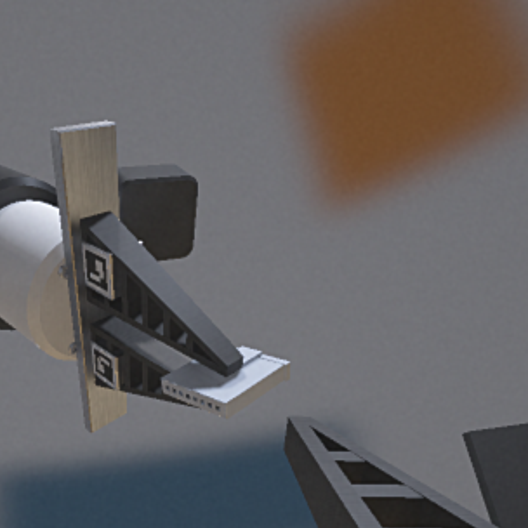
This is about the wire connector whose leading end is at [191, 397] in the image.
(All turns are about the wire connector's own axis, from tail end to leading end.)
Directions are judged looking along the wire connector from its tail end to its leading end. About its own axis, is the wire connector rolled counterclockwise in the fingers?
no
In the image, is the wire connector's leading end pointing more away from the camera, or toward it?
toward
